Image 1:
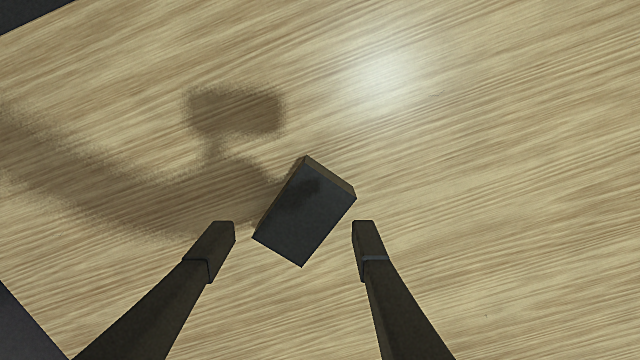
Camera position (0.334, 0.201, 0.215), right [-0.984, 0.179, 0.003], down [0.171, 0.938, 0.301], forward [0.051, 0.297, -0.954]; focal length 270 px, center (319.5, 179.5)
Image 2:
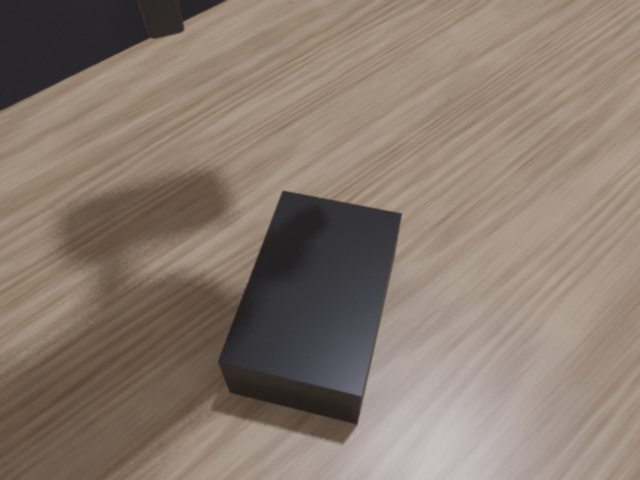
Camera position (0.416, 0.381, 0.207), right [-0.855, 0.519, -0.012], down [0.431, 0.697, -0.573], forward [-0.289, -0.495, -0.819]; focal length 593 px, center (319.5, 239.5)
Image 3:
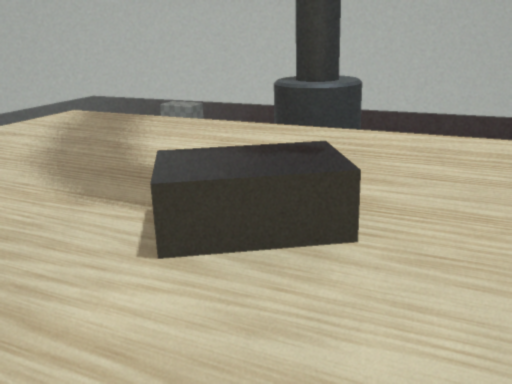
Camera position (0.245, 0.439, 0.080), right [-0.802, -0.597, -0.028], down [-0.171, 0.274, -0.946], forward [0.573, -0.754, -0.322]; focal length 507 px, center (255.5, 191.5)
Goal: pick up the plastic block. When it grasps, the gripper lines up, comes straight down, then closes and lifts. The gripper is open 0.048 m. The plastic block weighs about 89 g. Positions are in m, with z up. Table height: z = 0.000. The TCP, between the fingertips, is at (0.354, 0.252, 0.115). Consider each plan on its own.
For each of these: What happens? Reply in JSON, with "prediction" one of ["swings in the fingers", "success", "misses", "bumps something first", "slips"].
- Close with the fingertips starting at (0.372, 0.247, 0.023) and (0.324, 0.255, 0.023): {"prediction": "slips"}
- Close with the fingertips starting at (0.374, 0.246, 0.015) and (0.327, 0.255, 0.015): {"prediction": "slips"}
